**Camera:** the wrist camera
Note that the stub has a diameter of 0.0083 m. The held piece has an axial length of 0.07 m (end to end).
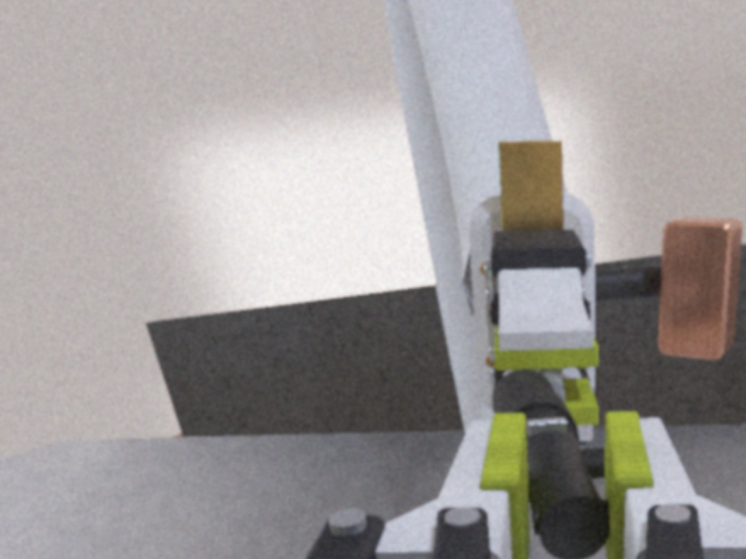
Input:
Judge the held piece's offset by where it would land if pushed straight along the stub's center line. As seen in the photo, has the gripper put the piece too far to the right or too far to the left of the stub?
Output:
It has put it too far to the left.
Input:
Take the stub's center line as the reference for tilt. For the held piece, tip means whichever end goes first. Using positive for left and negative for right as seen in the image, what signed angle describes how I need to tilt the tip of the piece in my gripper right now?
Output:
-5.9°
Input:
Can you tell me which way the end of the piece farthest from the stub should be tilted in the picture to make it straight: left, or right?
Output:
Left
